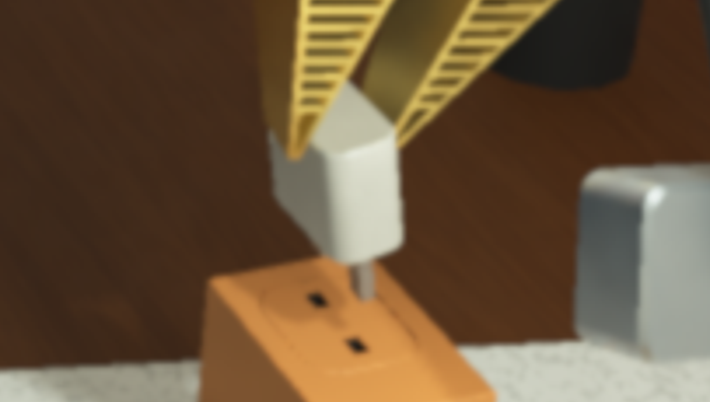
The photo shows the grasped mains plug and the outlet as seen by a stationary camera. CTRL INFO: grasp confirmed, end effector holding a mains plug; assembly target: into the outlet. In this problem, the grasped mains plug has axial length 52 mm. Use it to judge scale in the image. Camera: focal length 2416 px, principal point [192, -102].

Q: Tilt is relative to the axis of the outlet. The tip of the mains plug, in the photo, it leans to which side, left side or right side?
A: right
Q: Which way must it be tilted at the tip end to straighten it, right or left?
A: left
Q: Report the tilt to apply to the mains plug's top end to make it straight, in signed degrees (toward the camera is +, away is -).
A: -6°
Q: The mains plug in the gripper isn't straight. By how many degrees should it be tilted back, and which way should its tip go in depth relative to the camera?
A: 6°, tip toward the camera
